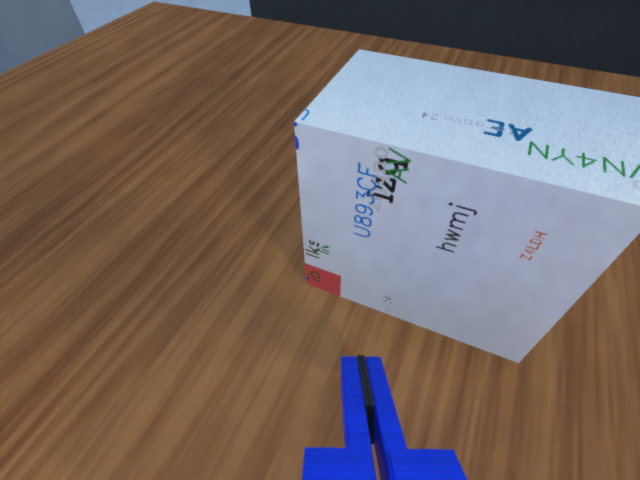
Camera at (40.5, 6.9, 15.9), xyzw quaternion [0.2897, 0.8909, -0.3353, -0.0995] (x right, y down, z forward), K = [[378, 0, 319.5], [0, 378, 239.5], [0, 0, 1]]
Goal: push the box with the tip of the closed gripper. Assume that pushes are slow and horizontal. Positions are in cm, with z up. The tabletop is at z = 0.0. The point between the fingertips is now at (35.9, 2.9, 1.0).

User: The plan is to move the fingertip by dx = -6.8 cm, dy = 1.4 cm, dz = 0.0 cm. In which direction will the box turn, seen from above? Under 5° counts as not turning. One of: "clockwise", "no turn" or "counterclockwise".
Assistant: counterclockwise

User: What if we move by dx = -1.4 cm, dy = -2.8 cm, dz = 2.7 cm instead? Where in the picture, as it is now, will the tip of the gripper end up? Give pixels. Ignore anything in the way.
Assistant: (346, 268)

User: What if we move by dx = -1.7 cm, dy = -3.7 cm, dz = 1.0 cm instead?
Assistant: (338, 273)
